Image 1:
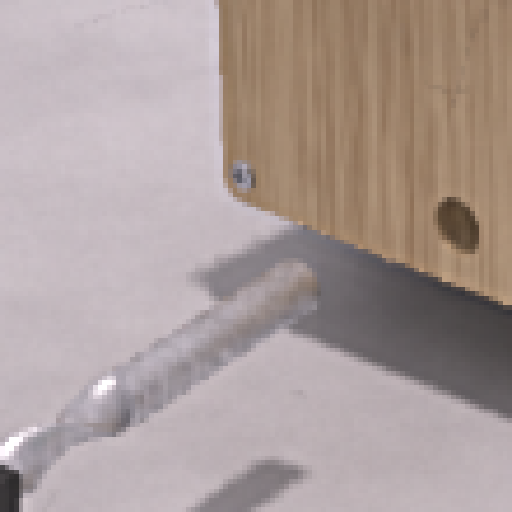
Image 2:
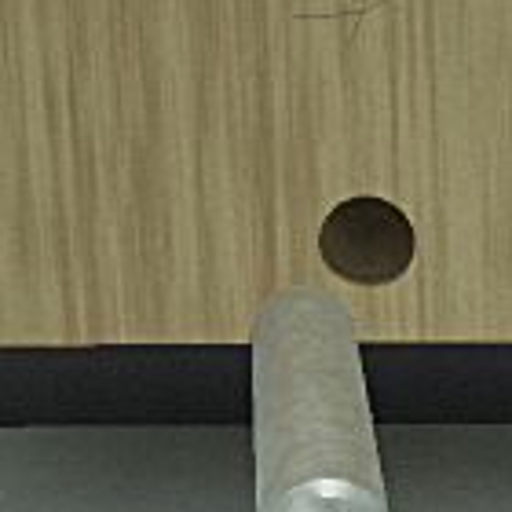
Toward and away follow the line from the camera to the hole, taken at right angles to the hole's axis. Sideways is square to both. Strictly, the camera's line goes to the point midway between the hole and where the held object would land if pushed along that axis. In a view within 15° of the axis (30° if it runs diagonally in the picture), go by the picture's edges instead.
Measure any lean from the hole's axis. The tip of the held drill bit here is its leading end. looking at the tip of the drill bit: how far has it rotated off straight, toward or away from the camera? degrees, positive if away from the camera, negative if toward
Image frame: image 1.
+8°
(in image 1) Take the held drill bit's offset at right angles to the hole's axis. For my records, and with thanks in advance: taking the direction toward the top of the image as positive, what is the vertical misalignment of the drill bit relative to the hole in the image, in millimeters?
+2.5 mm
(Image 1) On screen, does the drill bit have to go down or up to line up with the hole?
Down
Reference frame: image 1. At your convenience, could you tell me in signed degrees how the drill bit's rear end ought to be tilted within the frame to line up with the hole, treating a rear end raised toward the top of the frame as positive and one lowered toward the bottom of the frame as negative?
+5°
